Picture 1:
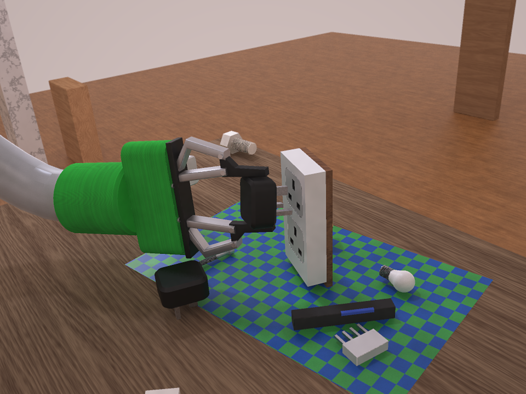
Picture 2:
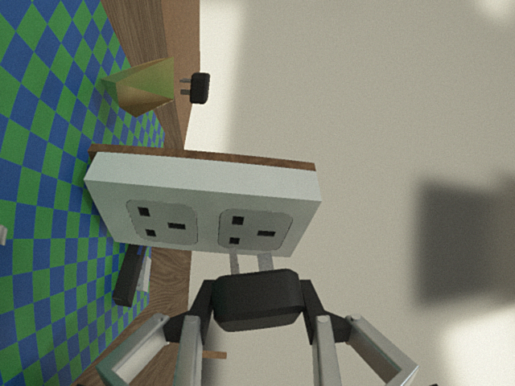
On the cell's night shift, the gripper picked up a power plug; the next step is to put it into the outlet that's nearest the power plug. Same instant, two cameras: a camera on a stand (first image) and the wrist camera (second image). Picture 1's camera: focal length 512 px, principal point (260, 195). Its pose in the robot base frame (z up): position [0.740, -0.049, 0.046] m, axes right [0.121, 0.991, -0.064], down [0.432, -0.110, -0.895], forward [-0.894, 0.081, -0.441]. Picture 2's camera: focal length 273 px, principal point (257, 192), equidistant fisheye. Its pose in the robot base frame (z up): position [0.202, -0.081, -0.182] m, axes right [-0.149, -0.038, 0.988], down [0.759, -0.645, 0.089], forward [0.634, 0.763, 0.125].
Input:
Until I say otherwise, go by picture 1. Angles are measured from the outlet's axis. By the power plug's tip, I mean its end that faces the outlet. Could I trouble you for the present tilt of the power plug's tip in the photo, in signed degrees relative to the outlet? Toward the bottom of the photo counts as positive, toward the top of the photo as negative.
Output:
+6°
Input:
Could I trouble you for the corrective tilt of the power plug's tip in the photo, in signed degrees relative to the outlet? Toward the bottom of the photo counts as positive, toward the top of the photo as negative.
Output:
-6°
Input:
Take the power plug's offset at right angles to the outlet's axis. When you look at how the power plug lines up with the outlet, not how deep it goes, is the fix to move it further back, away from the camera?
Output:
Yes
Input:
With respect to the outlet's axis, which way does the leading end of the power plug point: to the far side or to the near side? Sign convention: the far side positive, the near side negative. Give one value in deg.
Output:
+4
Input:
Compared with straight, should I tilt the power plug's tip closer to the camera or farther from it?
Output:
Closer to the camera.
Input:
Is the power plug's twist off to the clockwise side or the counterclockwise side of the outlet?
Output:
counterclockwise
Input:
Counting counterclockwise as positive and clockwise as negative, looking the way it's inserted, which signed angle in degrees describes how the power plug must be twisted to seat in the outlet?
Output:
-9°
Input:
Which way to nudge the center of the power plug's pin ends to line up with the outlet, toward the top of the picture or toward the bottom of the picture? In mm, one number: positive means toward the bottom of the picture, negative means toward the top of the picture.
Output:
-4
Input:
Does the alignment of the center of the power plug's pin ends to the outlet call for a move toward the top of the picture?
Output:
Yes
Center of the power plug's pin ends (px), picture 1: (287, 198)
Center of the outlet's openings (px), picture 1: (293, 192)
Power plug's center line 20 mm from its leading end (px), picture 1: (266, 200)
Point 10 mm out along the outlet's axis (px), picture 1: (283, 194)
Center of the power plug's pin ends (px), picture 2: (250, 255)
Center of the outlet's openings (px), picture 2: (252, 232)
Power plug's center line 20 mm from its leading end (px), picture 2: (255, 289)
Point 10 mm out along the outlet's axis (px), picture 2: (252, 248)
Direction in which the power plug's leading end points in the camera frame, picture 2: [-0.13, -0.79, 0.60]
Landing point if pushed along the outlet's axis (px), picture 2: (251, 240)
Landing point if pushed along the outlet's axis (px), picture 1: (297, 196)
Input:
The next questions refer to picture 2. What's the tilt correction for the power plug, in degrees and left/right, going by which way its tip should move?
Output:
7° right
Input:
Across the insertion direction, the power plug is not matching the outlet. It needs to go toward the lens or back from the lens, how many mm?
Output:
Toward the lens, 9 mm.
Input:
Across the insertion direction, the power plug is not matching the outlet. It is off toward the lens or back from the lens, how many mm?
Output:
Back from the lens, 9 mm.
